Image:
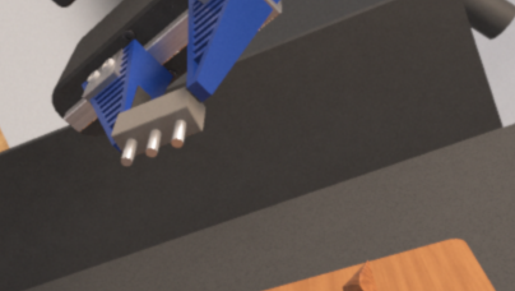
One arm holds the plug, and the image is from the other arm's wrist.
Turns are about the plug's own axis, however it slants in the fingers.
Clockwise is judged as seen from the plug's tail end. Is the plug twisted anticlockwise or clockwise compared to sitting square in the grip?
Anticlockwise

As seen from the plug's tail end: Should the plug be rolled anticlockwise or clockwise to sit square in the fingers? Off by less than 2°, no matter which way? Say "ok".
Clockwise

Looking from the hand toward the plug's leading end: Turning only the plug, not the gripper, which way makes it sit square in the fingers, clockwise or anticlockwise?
Clockwise
